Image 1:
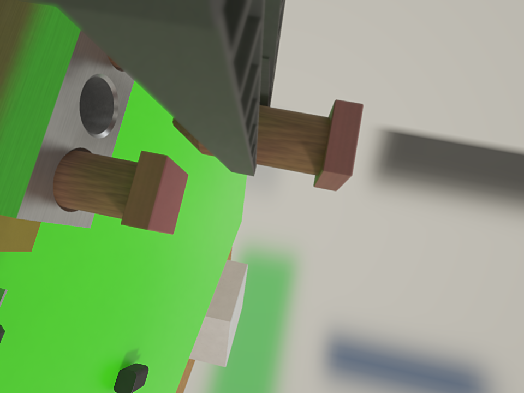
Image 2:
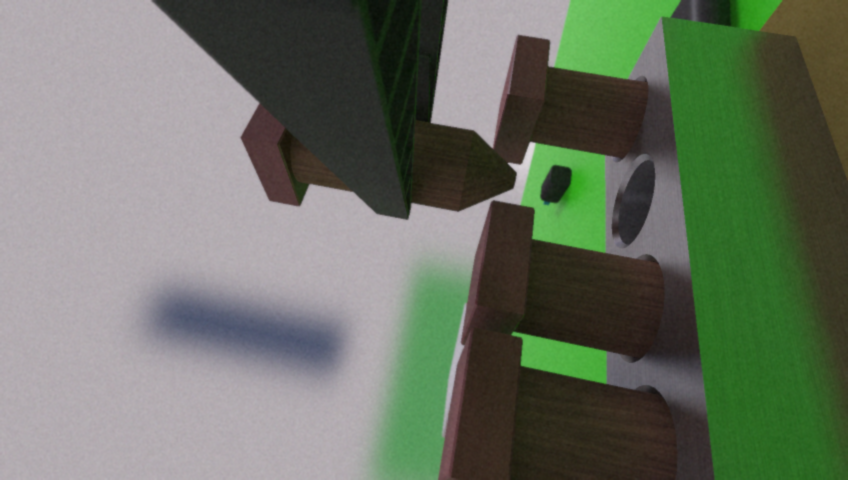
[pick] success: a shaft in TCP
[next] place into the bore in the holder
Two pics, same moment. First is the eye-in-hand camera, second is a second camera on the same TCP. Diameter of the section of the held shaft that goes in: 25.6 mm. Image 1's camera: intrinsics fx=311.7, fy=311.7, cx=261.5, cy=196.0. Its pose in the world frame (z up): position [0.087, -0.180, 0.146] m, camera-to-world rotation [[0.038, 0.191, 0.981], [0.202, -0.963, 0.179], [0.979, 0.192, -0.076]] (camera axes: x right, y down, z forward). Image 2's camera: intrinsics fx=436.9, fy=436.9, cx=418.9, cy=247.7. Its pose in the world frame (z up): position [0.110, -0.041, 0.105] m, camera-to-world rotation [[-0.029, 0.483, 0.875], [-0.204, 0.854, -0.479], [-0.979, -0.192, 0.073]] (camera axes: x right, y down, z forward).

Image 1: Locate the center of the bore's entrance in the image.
[100, 106]
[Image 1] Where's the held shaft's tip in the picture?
[174, 120]
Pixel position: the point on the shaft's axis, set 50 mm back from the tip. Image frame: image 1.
[283, 139]
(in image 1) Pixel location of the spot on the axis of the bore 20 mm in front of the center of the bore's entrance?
[142, 114]
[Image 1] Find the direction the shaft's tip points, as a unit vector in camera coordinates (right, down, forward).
[-0.98, -0.19, 0.07]
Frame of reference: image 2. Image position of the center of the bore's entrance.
[631, 201]
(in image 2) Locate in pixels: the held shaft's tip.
[514, 180]
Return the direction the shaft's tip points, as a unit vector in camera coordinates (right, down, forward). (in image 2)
[0.98, 0.19, -0.07]
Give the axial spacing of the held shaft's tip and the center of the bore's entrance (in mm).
36 mm
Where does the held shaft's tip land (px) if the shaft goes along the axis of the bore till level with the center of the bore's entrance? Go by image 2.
[631, 201]
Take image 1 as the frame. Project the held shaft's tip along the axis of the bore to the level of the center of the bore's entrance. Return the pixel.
[100, 106]
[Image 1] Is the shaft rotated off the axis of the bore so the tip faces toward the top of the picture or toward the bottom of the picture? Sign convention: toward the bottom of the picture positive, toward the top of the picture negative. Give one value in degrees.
0
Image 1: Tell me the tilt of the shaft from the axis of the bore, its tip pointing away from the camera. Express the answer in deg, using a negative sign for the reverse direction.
0
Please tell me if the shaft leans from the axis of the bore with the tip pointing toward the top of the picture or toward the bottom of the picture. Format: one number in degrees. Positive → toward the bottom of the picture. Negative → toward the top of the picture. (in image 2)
0
